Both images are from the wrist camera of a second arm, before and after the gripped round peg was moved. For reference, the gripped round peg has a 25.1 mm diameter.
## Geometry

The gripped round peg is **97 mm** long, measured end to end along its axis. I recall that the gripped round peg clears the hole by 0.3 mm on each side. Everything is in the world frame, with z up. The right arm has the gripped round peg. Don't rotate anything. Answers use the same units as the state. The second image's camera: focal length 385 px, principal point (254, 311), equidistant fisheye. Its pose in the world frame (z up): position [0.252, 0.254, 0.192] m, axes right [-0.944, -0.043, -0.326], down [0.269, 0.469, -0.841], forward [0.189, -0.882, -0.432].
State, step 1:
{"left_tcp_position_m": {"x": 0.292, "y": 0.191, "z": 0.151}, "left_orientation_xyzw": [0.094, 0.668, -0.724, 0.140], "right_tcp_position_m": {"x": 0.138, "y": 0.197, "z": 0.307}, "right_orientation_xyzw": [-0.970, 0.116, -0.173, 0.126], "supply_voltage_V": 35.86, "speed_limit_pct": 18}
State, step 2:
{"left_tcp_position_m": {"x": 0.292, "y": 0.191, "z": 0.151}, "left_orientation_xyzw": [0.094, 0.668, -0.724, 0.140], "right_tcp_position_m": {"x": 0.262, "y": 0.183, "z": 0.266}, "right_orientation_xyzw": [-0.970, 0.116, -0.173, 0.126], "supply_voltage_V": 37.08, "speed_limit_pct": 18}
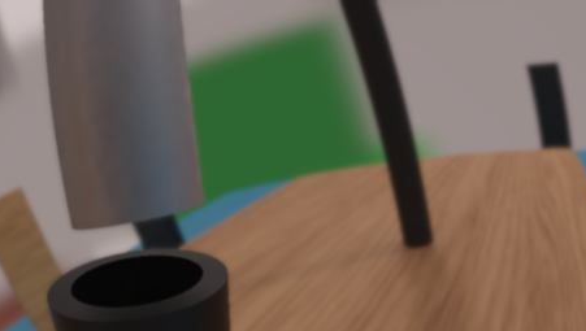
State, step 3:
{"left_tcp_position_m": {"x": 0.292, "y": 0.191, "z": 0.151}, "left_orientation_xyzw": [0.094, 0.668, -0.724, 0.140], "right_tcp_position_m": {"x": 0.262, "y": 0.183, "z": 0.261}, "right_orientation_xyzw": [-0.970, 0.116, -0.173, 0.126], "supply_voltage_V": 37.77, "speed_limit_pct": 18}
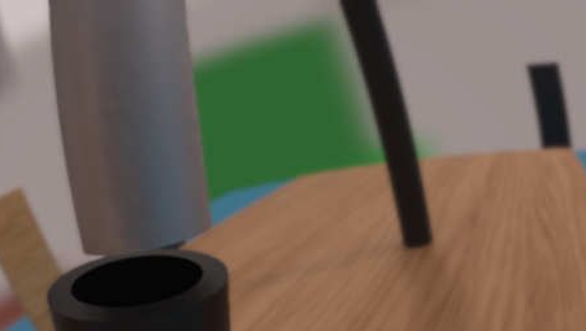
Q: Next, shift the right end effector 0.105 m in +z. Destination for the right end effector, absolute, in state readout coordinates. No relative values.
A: {"x": 0.262, "y": 0.183, "z": 0.366}
